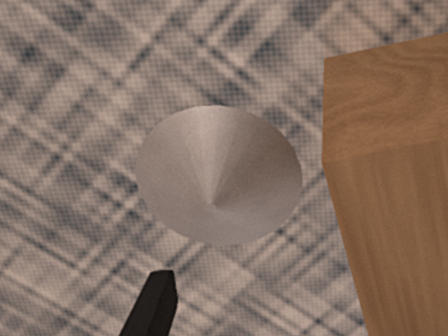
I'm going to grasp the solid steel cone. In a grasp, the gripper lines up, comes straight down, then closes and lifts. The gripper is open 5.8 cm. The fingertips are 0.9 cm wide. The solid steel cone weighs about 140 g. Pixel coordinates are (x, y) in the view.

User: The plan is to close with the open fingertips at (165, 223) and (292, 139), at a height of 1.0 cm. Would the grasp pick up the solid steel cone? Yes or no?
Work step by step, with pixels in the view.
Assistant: Way in: clear.
The fingers overlap it by 0.7 cm from their tips.
They meet a corner or a slope.
That's too steep for friction to hold.
Answer: No
